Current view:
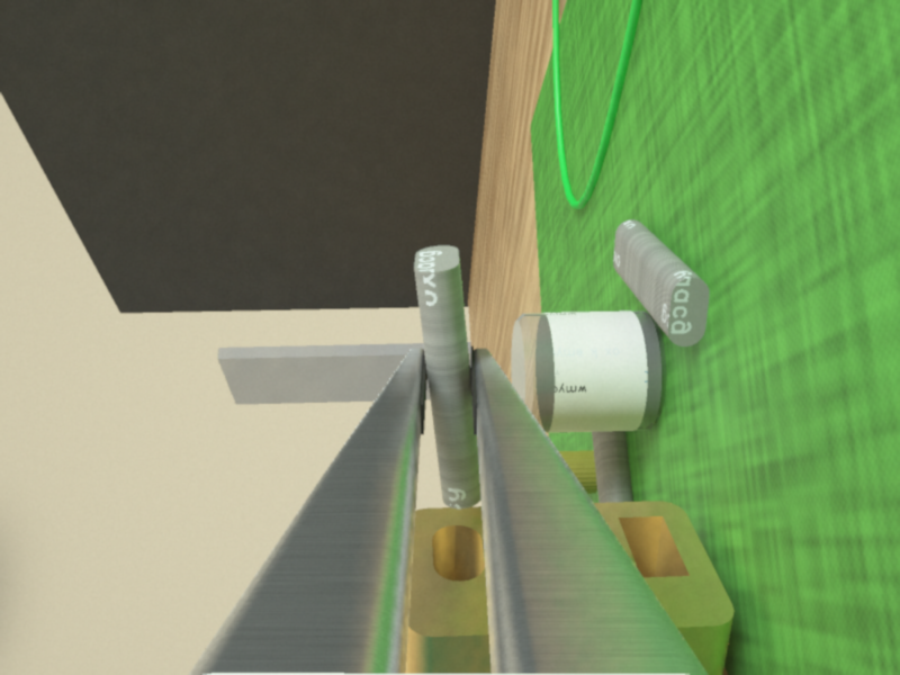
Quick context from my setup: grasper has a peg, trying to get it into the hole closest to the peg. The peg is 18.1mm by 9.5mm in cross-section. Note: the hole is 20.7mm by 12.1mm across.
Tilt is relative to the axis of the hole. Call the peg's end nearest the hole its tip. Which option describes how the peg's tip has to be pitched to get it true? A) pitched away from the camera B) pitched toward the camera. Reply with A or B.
A
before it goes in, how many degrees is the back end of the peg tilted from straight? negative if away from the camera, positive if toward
-1.7°
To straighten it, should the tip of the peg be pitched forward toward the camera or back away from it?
The tip should be pitched back away from the camera.
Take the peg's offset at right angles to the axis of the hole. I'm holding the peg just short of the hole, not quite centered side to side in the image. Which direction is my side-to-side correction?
Leftward.
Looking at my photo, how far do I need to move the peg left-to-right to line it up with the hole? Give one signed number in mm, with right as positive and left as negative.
-0.8 mm
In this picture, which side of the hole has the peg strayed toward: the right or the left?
It has strayed toward the right.
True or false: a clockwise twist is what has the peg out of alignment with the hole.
True
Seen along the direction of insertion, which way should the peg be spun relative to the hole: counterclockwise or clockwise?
It should be spun counterclockwise.
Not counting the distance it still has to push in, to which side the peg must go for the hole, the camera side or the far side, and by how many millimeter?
To the camera side, 10.4 mm.
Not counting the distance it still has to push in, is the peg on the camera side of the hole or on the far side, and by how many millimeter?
On the far side, 10.4 mm.
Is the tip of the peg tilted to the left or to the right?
The tip is tilted to the right.
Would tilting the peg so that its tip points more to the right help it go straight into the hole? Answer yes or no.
no
